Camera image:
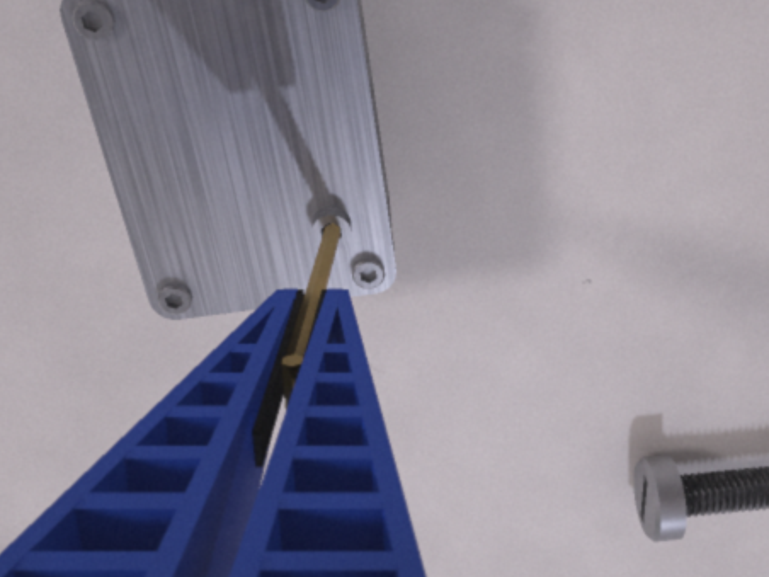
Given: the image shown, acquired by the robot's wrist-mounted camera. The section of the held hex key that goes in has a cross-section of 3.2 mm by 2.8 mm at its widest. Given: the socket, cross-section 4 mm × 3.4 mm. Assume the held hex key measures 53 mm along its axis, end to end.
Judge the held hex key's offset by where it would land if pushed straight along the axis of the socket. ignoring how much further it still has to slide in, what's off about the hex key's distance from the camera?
it's too close

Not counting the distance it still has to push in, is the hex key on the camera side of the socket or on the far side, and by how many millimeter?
On the camera side, 0.7 mm.

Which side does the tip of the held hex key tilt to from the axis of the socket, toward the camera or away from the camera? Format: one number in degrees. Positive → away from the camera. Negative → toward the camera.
5

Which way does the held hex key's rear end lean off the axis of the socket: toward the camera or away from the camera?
toward

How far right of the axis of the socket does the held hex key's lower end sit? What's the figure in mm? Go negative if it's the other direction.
0.3

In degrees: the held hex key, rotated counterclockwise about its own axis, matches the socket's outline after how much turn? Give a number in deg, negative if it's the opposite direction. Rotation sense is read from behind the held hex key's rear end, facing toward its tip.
6

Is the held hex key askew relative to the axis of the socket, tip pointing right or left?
right
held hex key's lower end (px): [332, 230]
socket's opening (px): [331, 232]
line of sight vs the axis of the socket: 27°
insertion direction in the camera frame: [-0.09, -0.49, 0.87]
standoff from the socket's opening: 0.3 mm
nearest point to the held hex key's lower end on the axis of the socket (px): [331, 233]
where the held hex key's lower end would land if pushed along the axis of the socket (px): [332, 229]
